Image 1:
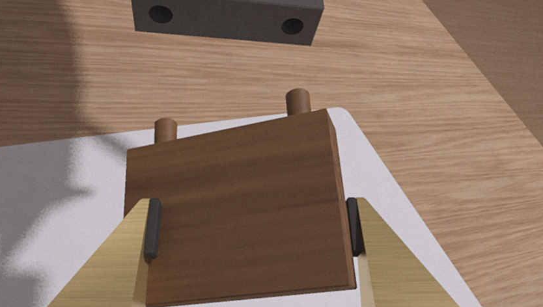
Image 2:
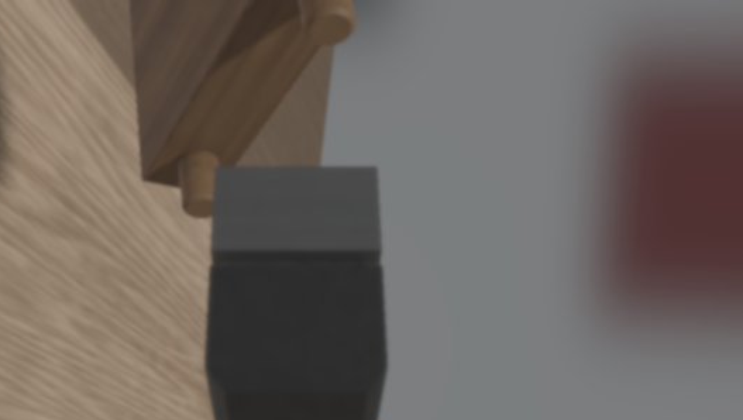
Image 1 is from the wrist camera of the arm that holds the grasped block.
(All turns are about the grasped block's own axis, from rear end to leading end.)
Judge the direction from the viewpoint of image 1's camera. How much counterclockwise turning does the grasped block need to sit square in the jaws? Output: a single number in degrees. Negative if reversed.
-20
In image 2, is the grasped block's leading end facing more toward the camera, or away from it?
Toward
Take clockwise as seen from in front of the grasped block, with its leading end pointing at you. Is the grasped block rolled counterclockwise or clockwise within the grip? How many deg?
Clockwise, 20 degrees
